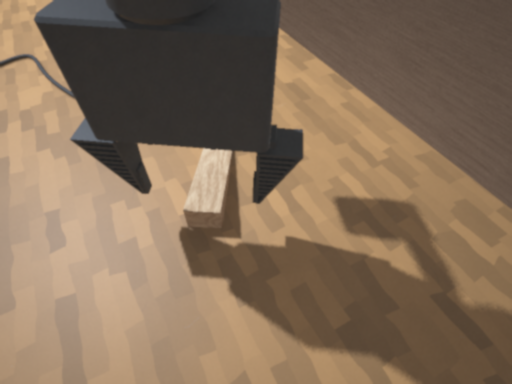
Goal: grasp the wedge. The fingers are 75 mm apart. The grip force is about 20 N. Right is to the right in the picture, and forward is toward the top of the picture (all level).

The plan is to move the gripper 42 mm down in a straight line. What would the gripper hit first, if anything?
The table
